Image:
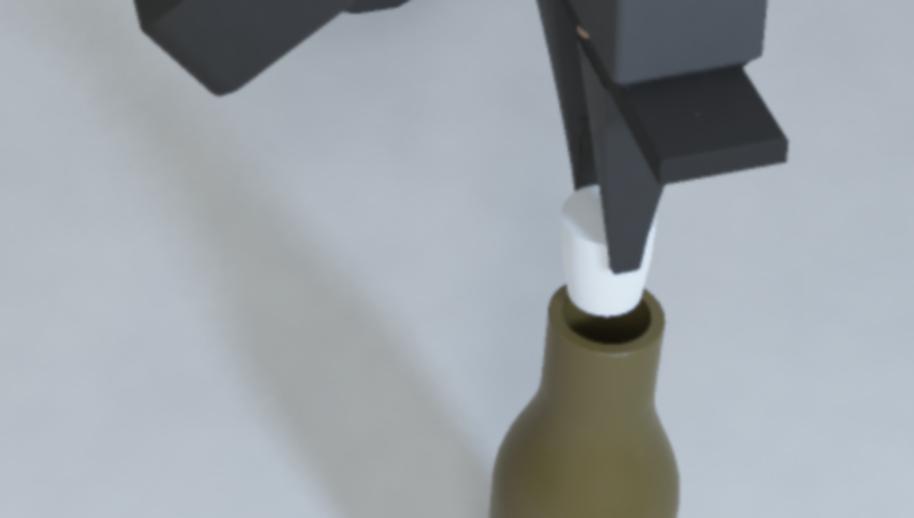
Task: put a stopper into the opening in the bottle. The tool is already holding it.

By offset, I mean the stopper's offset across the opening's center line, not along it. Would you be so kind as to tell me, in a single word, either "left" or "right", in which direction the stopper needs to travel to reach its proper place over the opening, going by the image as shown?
right
